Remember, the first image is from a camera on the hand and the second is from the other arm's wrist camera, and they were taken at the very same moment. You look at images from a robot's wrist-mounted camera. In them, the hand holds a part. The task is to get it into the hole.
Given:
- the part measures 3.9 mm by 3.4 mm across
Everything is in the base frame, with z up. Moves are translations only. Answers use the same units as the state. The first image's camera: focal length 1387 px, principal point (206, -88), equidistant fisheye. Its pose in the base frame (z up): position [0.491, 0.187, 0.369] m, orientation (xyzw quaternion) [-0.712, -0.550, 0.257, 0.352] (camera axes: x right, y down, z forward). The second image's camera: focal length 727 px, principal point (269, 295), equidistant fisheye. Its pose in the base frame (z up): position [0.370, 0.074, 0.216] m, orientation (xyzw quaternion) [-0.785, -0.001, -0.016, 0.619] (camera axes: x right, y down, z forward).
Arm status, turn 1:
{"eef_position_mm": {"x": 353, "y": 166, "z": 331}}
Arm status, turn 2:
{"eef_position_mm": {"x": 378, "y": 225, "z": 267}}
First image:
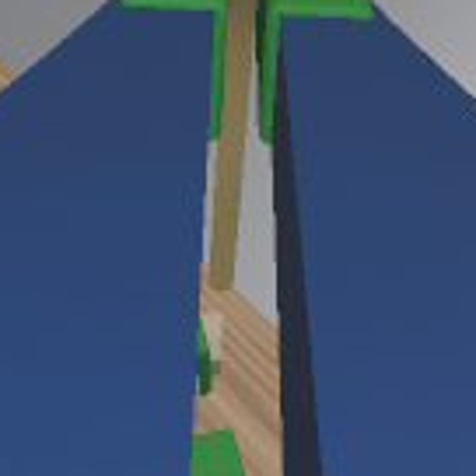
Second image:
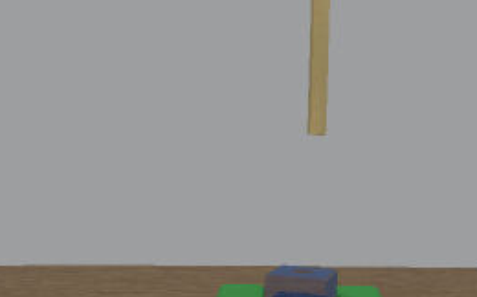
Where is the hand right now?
{"x": 378, "y": 225, "z": 267}
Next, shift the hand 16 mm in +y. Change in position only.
{"x": 0, "y": 16, "z": 0}
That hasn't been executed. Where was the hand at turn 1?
{"x": 353, "y": 166, "z": 331}
